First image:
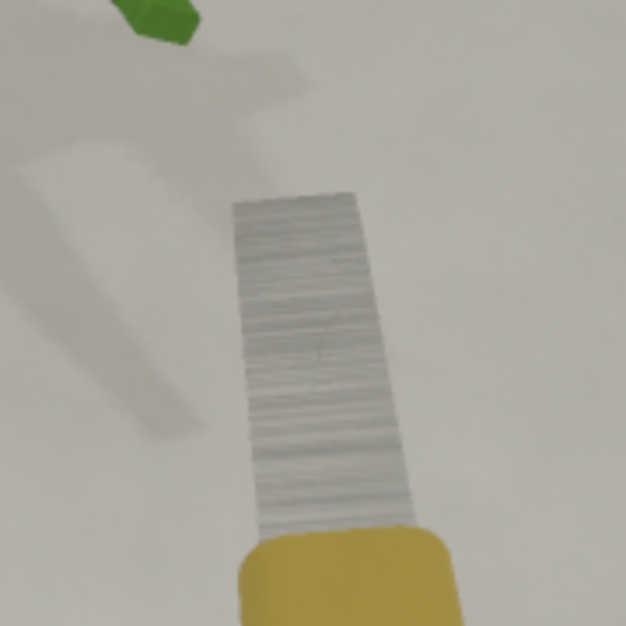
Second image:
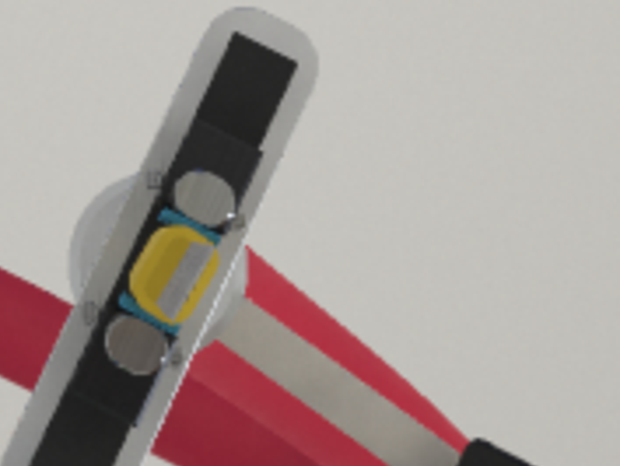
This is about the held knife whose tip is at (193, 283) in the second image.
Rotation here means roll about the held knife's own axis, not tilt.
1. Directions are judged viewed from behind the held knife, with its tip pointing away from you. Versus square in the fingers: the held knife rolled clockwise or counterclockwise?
Counterclockwise

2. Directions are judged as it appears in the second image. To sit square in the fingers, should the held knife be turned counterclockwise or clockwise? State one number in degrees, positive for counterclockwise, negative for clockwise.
6
